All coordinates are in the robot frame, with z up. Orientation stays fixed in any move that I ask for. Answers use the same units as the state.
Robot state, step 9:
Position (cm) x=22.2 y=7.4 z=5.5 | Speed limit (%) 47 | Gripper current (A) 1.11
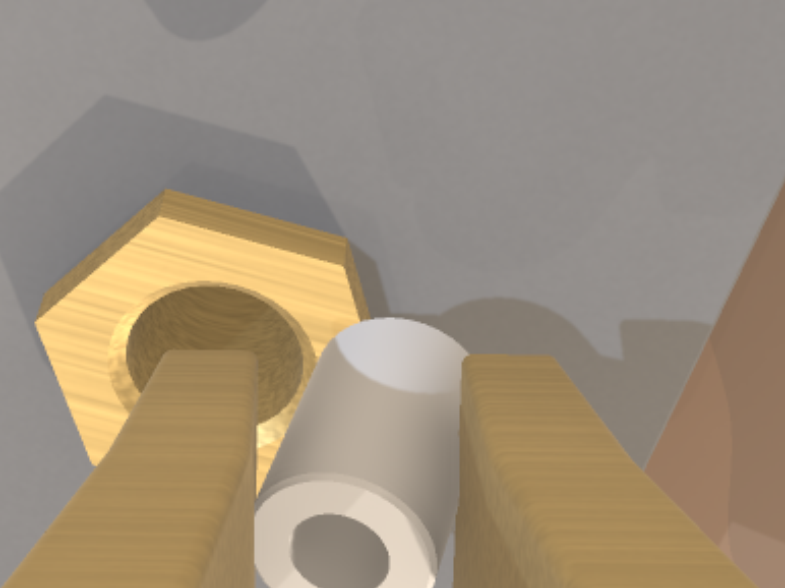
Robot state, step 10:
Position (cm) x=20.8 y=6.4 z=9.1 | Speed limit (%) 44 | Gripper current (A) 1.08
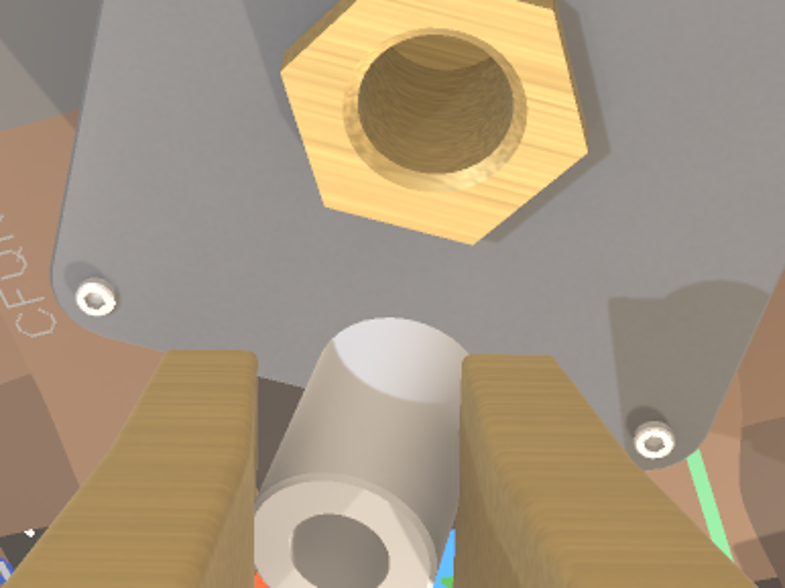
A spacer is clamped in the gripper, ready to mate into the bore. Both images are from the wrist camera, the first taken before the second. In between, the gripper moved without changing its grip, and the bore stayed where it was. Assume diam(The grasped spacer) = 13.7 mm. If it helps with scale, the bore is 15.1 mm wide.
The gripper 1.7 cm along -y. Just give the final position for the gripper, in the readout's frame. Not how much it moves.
x=20.8 y=4.7 z=9.1
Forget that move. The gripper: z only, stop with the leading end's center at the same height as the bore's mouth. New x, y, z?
x=20.8 y=6.4 z=4.5
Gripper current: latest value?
1.08 A
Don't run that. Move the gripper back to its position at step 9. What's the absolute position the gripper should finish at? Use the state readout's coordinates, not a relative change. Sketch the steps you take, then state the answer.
Now at x=20.8 y=6.4 z=9.1
Move by x=1.4 y=1.0 z=-3.6
x: 20.8 + 1.4 = 22.2
y: 6.4 + 1.0 = 7.4
z: 9.1 - 3.6 = 5.5
Final answer: x=22.2 y=7.4 z=5.5
